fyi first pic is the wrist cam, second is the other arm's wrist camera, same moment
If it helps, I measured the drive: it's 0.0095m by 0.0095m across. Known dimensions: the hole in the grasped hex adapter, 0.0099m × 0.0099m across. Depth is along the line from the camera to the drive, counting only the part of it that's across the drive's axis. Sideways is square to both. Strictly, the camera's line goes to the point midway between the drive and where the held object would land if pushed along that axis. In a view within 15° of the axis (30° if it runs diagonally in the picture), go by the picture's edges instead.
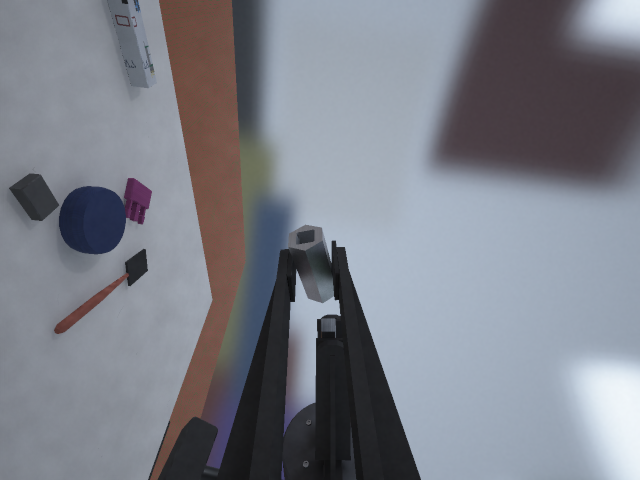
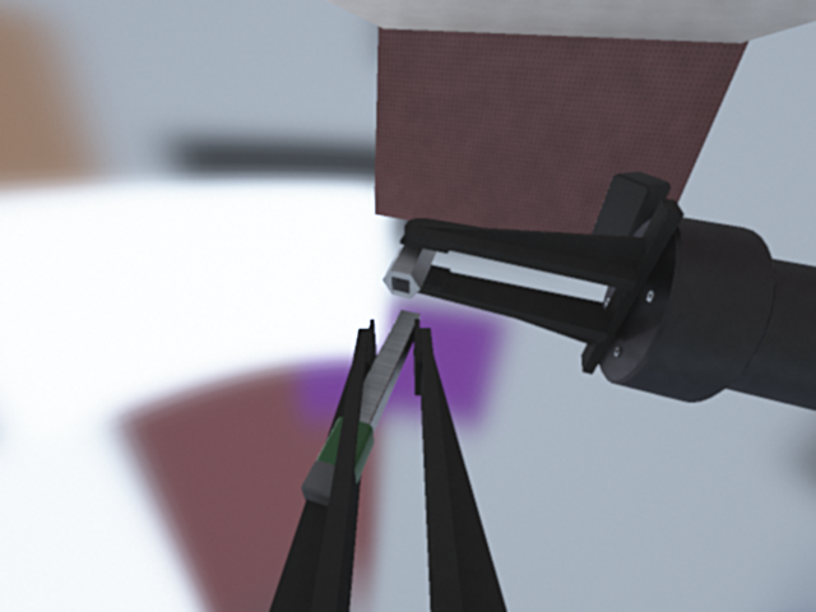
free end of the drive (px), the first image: (328, 324)
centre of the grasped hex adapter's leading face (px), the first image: (322, 289)
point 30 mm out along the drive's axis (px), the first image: (327, 294)
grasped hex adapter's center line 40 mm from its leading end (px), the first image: (307, 243)
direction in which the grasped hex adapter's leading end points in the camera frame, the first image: [0.21, 0.73, 0.65]
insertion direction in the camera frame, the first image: [0.03, 0.76, 0.65]
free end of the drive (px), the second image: (410, 319)
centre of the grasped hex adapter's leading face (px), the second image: (400, 285)
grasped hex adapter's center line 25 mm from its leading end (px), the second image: (415, 254)
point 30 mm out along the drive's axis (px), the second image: (426, 284)
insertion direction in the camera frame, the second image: [-0.30, 0.60, -0.74]
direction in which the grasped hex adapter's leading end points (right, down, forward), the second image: [-0.32, 0.72, -0.61]
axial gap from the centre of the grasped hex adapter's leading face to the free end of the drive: 20.6 mm
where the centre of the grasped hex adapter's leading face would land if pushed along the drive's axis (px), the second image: (387, 308)
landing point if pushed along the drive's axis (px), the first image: (323, 309)
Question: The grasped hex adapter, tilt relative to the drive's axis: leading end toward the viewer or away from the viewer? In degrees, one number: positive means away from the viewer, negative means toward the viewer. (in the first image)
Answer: 1.1
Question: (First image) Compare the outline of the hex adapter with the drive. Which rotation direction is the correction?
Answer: Clockwise
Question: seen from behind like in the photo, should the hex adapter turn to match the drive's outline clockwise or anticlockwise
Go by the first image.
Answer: clockwise
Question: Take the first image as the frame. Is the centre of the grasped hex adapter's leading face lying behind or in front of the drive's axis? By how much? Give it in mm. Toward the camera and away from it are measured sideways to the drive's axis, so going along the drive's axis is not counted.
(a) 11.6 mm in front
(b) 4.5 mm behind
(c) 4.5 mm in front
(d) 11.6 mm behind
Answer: d
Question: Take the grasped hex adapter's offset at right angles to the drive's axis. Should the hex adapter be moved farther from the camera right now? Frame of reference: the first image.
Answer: No
